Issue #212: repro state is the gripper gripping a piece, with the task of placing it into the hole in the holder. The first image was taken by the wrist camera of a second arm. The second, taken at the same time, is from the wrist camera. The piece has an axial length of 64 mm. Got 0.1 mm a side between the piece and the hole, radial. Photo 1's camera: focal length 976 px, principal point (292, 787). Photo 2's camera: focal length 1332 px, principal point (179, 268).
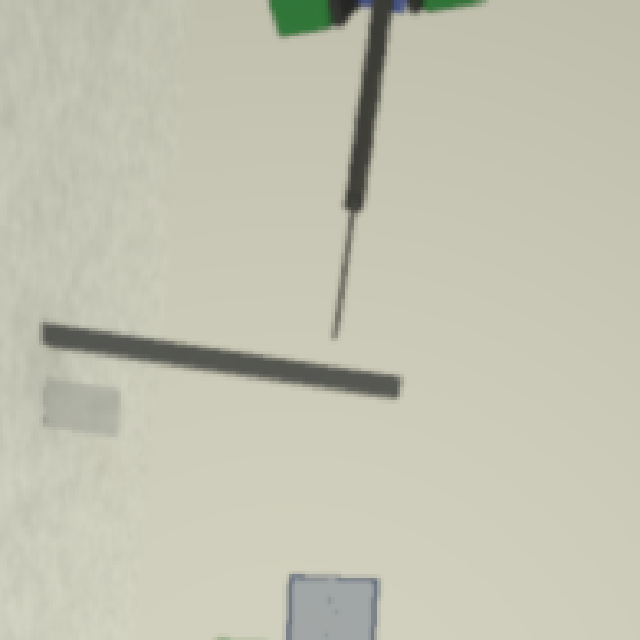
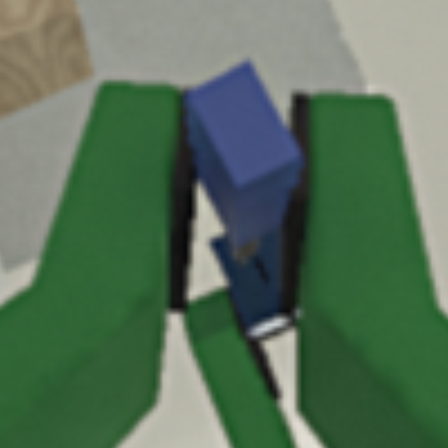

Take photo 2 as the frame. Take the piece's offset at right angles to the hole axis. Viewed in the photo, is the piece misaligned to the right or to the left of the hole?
Left

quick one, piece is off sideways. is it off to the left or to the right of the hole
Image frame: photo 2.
to the left

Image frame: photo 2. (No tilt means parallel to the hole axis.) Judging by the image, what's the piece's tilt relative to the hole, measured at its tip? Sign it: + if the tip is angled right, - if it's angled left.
-5°

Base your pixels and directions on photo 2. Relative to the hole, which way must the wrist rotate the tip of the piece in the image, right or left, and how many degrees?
Right, 5 degrees

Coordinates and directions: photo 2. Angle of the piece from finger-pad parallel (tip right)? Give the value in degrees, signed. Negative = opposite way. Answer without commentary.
0

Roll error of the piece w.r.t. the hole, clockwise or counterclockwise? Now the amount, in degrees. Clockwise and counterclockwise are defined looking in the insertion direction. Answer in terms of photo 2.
Hard to tell from this view: somewhere between 2° clockwise and 32° counterclockwise. I'd look again from closer, or from another side.

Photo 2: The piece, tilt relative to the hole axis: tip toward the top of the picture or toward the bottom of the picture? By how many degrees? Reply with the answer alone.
2° down

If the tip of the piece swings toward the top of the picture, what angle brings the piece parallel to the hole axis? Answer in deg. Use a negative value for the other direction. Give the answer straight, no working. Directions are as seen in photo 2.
2

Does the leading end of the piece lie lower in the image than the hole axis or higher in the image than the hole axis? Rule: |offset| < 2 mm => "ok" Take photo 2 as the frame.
ok
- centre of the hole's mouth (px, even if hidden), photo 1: (333, 578)
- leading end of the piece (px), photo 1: (335, 335)
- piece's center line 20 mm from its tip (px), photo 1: (361, 148)
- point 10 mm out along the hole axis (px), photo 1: (338, 493)
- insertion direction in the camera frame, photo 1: [-0.04, 0.98, 0.18]
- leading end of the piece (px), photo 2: (236, 251)
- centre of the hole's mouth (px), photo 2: (262, 270)
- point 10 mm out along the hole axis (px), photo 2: (257, 263)
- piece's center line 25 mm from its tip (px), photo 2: (238, 215)
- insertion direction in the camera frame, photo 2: [0.12, 0.09, 0.99]
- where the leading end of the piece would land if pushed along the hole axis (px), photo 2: (252, 271)
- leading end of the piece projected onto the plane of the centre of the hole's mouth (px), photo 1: (323, 577)
